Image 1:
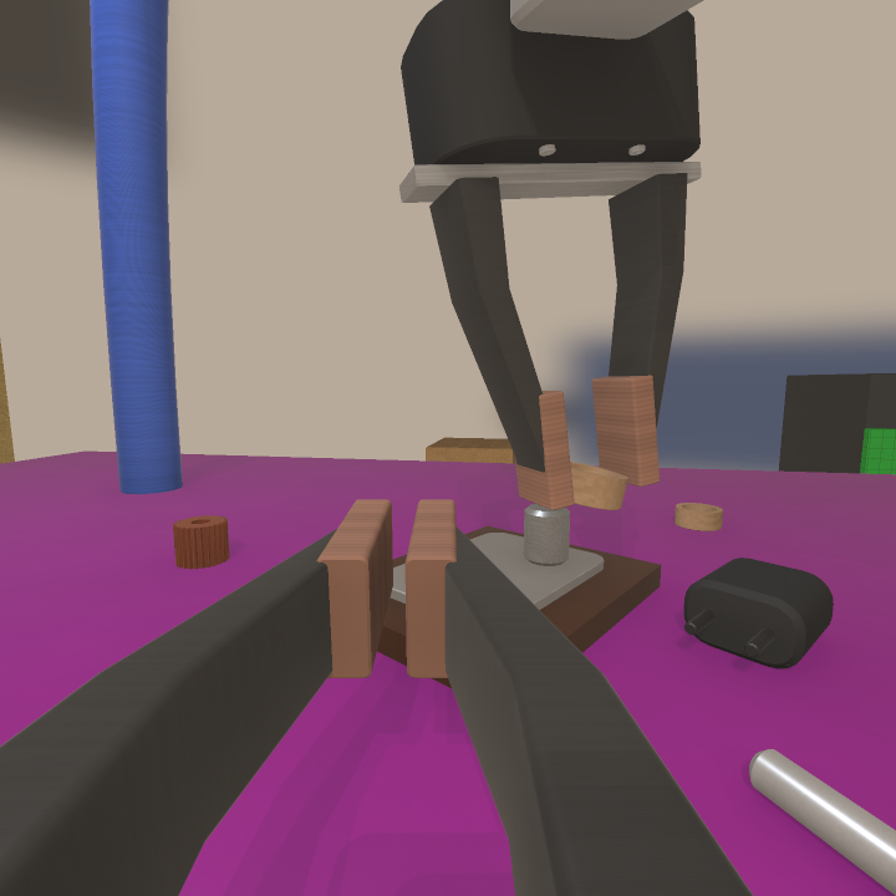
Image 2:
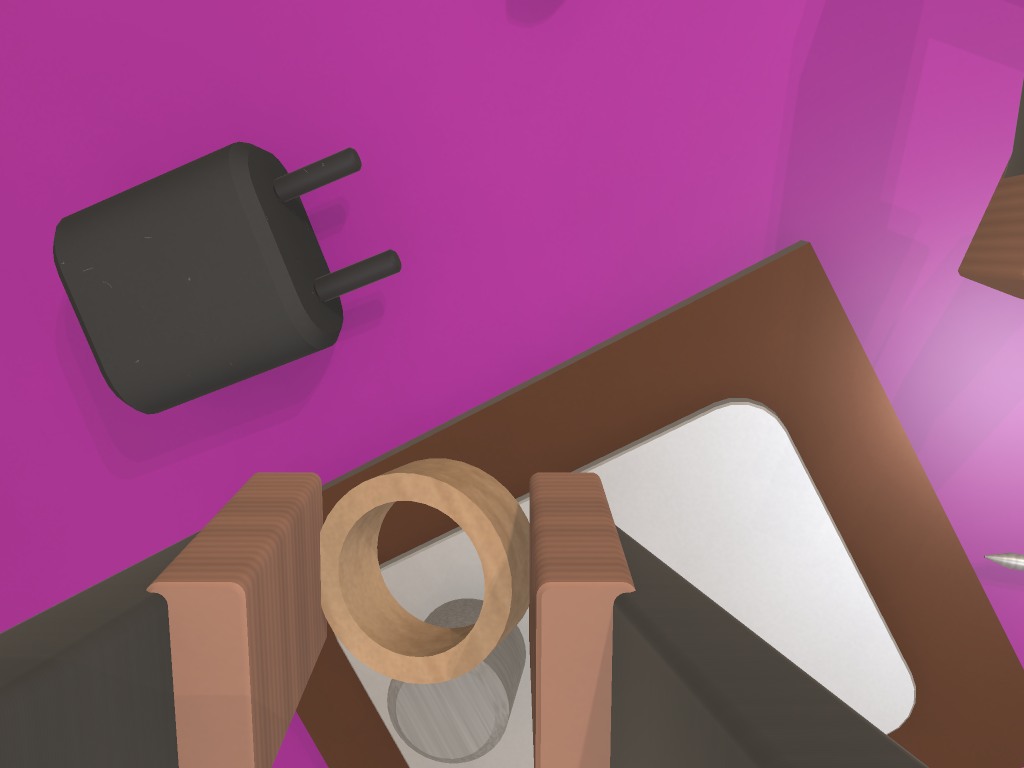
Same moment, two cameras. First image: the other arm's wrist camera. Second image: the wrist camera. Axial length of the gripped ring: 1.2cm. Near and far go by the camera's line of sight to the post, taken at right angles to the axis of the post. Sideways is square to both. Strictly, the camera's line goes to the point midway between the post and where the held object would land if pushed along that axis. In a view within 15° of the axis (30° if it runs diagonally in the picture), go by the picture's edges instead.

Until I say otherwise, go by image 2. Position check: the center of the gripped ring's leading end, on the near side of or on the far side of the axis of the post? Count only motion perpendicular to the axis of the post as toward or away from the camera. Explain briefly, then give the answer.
Image 2: leading end at [443, 556], post at [445, 712]
Image 1: leading end at [583, 498], post at [547, 507]
Let g be the gap along the axis, d the offset away from image 2's camera, and s the offset to the right in image 2
s ≈ -10.8 mm
In image 2 it looks -19.6 mm out along the axis: 0.51 g + 0.86 d + 0.05 s = -19.6
In image 1 it looks 3.8 mm out along the axis: 0.97 g + 0.23 d - 0.03 s = 3.8
Solving: g = 10.3 mm, d = -28.3 mm
Answer: Near side
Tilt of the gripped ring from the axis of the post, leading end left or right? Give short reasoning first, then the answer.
Leading end at [443, 556]
10 mm back along its center line: [415, 575]
If it were straight, that would be at [428, 581]
The difference has a component of 13.9 px left
At about 7.37 px/mm, that's 13.9 / 7.37 = 1.9 mm
Its tail end leans asin(1.9 / 10) = 11° that way, so its leading end points right
Answer: Right
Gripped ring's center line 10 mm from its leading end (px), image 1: [589, 474]
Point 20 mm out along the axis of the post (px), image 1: [548, 463]
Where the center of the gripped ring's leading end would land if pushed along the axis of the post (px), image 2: [458, 533]
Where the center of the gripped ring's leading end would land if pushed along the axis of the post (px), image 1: [582, 524]
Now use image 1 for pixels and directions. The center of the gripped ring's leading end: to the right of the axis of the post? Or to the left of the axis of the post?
Right
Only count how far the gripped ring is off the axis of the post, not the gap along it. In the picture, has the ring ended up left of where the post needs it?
No
